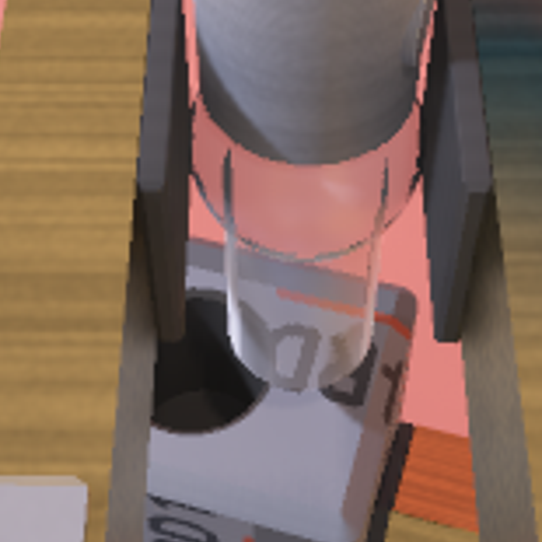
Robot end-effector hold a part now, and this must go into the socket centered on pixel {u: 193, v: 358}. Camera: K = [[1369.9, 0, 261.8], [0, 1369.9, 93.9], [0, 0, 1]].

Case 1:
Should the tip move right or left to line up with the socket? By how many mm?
left, 11.0 mm
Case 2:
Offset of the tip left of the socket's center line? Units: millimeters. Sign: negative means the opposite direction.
-11.0
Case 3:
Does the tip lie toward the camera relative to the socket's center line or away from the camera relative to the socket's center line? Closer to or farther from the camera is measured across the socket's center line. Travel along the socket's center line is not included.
toward
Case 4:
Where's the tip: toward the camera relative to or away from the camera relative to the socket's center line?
toward
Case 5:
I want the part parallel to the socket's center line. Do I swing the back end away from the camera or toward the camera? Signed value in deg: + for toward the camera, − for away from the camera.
0
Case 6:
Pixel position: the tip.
(300, 328)
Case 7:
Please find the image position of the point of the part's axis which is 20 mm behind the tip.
(304, 211)
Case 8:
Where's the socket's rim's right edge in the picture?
(268, 356)
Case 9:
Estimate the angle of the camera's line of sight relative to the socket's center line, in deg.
29°
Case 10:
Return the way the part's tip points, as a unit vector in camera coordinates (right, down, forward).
[0.01, 0.64, 0.77]
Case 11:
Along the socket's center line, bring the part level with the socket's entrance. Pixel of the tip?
(298, 385)
